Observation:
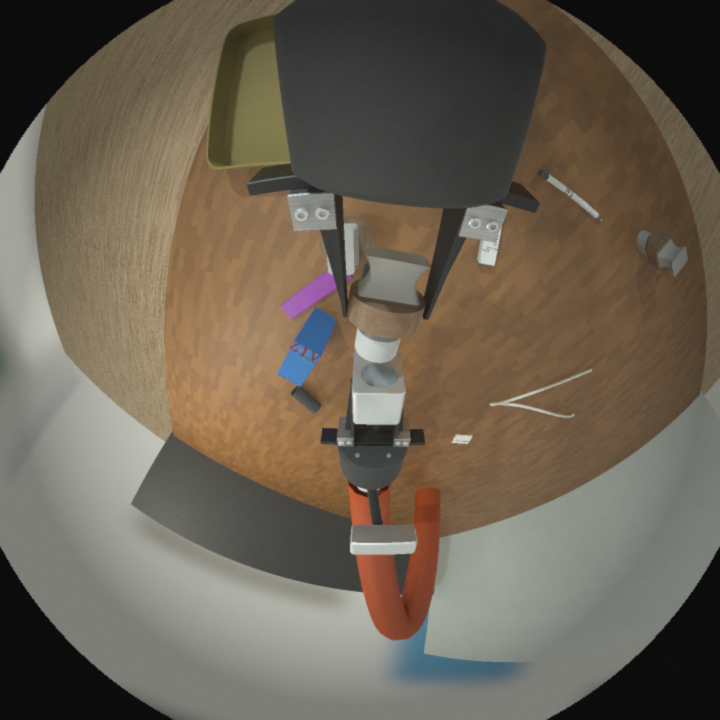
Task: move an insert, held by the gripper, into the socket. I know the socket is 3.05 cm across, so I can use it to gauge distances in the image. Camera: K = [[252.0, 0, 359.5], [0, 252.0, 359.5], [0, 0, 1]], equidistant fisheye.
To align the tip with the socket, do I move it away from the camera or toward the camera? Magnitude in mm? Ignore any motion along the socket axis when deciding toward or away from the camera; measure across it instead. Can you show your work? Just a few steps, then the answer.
Tip at [375, 349], socket at [379, 374]
Gap along the axis ≈ 29.8 mm
Pushed straight in, it lands at [373, 378]
Its miss has a component of 5.1 px toward the camera
Scale that way ≈ 0.88 px/mm
Offset = 5.1 / 0.88 = 5.8 mm
Answer: Away, 5.8 mm
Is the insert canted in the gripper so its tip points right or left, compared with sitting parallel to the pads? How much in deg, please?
Left, 8°
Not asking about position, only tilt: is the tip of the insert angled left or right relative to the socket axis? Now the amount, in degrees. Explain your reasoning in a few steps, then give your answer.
Tip at [375, 349]
50 mm back along its center line: [390, 285]
If it were straight, that would be at [378, 283]
The difference has a component of 12.0 px right
At about 1.68 px/mm, that's 12.0 / 1.68 = 7.1 mm
Its back end leans asin(7.1 / 50) = 8° that way, so its tip points left
Answer: Left, 8°
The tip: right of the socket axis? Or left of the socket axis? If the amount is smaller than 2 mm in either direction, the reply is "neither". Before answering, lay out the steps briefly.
Tip at [375, 349], socket at [379, 374]
Gap along the axis ≈ 29.8 mm
Pushed straight in, it lands at [373, 378]
Its miss has a component of 5.7 px left
Scale that way ≈ 1.26 px/mm
Offset = 5.7 / 1.26 = 4.5 mm
Answer: Left
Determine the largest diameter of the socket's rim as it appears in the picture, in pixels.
38 px
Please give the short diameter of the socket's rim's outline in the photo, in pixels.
26 px
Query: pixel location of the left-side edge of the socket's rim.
[360, 372]
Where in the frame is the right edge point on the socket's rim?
[398, 375]
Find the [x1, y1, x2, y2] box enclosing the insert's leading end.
[355, 336, 395, 362]
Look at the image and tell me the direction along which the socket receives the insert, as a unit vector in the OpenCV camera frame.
[0.00, 0.75, 0.66]
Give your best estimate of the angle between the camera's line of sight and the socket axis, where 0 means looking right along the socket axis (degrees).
46°
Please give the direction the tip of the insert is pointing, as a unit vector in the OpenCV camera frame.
[-0.15, 0.74, 0.66]
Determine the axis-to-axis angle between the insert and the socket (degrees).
8°
